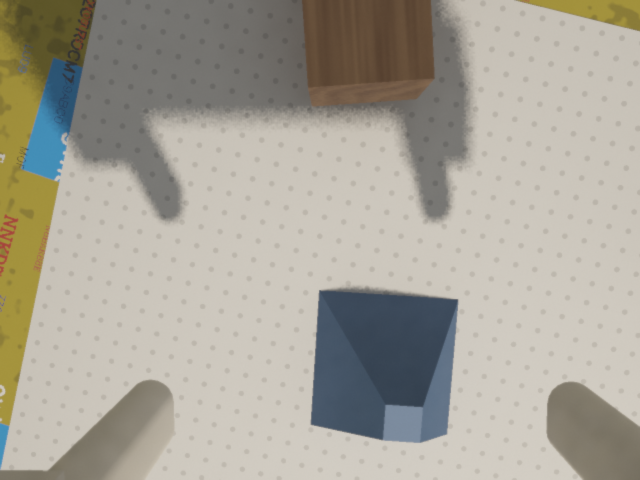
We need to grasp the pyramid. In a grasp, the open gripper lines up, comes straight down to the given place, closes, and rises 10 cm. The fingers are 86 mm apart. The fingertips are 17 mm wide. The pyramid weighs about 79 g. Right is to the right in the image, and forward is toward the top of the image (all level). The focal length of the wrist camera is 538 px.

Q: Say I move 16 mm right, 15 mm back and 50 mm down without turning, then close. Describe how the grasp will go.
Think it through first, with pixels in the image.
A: Open fingertips: [268, 396] and [533, 398]
Their height above the table: 53 mm
Way in: clear.
The fingers overlap it by 8 mm from their tips.
Width at the pads: 17 mm
Once gripped, the pads press on it about 20° from head-on.
Weight: about 79 g
Center of mass: [388, 377], 3 mm horizontally from the middle of where it's gripped
The pads can hold that.
Answer: It's held firmly, and lifts cleanly.
